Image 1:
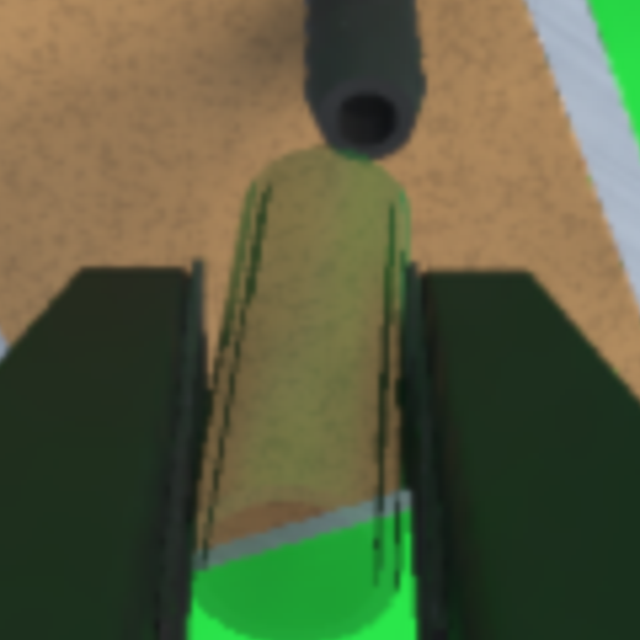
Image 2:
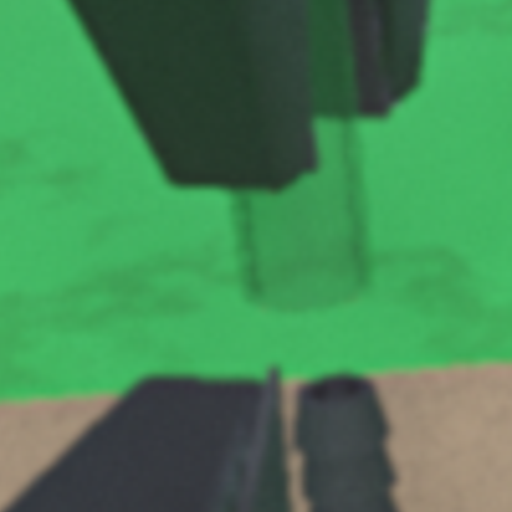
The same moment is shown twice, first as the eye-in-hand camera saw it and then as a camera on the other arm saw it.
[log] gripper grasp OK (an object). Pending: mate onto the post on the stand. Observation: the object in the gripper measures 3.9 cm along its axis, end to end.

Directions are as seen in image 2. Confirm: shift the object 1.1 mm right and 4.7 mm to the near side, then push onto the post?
No. Tilt the object's rear end 3° to the near side, pivoting on its leading end. Then make that move, and guide it straight on.
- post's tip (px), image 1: (366, 119)
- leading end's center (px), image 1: (326, 218)
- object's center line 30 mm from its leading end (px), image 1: (300, 469)
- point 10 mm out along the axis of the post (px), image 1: (369, 183)
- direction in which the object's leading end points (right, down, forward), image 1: [0.07, -0.55, 0.83]
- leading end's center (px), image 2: (308, 288)
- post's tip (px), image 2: (334, 389)
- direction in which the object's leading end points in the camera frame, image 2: [0.06, 0.93, 0.36]
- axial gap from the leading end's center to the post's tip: 9.8 mm
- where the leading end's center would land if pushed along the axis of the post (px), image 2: (321, 372)
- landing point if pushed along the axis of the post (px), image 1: (325, 154)
